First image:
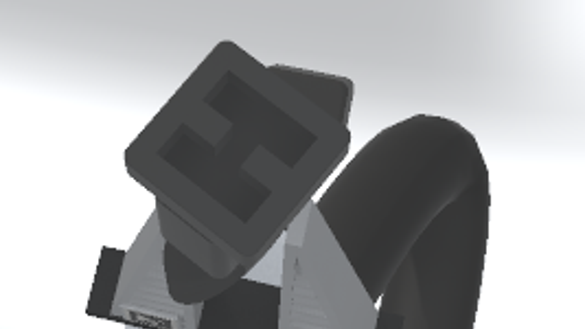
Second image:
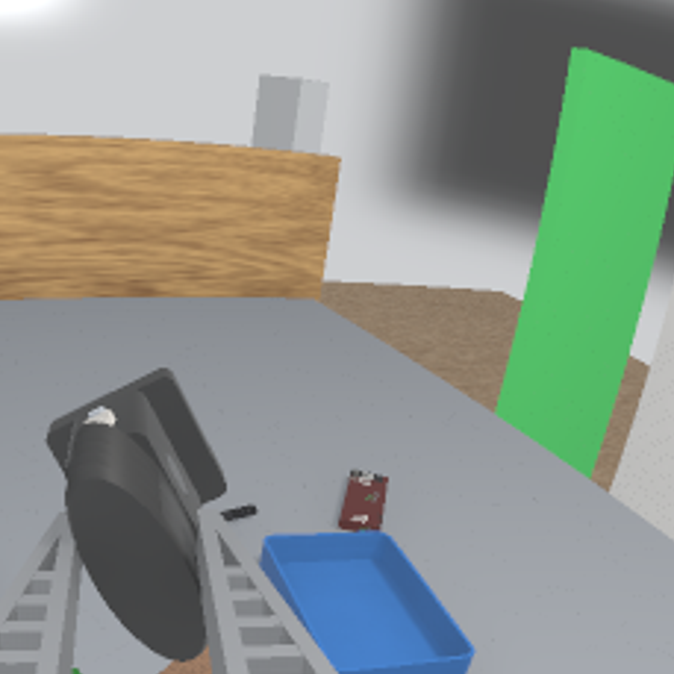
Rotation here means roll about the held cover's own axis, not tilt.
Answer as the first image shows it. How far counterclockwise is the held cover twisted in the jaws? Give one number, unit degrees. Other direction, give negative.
-26

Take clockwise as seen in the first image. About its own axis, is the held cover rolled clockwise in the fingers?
yes

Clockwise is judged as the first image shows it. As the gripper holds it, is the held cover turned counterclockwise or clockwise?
clockwise

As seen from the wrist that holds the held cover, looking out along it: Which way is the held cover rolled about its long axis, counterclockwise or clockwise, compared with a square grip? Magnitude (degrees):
counterclockwise, 26°
